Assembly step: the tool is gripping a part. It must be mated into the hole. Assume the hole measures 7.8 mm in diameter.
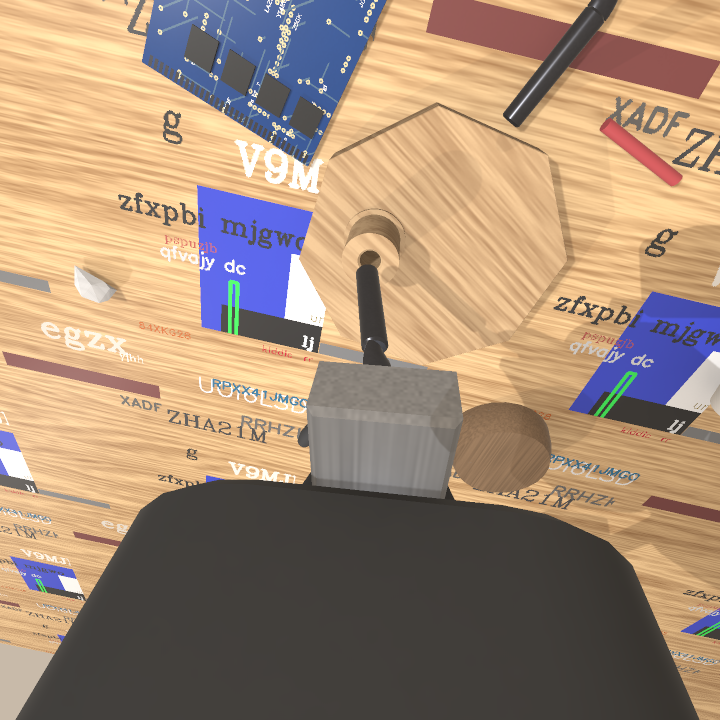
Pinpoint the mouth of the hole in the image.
(370, 261)

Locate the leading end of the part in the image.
(366, 272)

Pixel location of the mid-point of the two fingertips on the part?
(384, 402)

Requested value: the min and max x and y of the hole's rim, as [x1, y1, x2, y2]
[359, 251, 380, 271]

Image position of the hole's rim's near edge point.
(372, 251)

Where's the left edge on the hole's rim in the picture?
(359, 259)

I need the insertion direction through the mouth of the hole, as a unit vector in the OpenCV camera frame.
[0.11, -0.58, 0.81]

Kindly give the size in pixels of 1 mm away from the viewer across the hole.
2.6

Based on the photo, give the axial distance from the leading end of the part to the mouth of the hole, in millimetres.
12.3 mm

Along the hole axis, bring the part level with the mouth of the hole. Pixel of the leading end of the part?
(369, 258)

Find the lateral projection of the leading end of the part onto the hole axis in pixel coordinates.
(367, 275)

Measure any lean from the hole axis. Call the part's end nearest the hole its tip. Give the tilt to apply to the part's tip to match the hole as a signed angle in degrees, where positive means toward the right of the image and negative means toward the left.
+10°

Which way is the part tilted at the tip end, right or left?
Left

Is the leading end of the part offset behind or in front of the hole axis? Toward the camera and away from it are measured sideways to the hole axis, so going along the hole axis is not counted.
in front

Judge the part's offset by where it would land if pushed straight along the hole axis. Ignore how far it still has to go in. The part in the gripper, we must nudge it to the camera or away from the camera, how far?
Away from the camera, 1.2 mm.

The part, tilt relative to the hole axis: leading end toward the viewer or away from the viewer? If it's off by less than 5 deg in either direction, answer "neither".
toward

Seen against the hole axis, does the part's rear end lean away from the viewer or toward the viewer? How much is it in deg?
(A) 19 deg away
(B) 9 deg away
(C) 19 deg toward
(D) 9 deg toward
B

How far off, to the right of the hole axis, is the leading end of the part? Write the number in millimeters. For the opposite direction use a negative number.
-0.4
